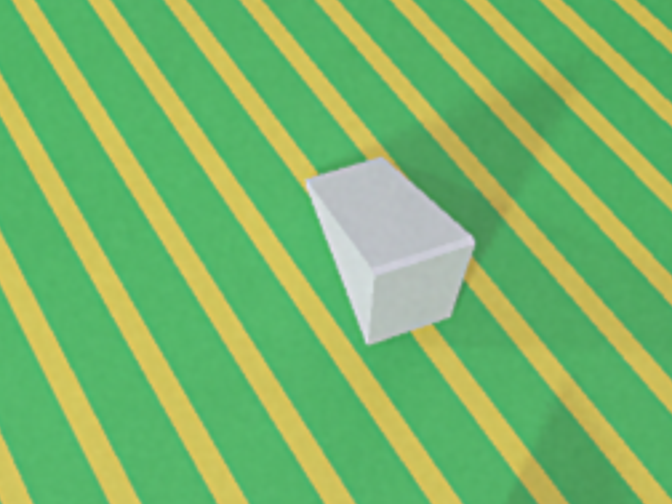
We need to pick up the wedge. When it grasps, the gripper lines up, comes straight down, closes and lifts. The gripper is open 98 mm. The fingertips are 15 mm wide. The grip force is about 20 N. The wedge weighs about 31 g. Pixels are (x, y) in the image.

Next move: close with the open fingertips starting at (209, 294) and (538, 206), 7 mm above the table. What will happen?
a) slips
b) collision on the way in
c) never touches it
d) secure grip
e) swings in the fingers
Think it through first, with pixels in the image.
Way in: clear.
The fingers overlap it by 28 mm from their tips.
Width at the pads: 24 mm
Once gripped, the pads press on it head-on.
Weight: about 31 g
Center of mass: (387, 246), 4 mm horizontally from the middle of where it's gripped
The pads can hold that.
Answer: d
